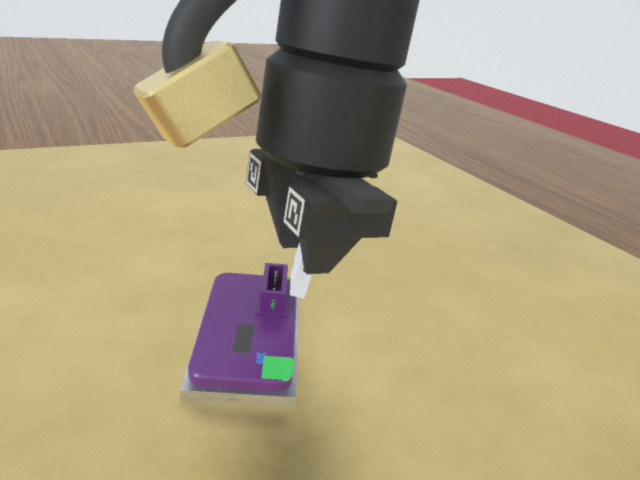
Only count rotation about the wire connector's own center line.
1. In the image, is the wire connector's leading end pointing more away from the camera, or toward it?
away
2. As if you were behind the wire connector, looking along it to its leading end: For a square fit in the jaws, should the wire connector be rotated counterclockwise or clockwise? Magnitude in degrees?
counterclockwise, 24°
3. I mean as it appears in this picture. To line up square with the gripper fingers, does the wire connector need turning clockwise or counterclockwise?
counterclockwise
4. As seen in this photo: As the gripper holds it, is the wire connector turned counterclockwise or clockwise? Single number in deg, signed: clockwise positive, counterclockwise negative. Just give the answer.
+24
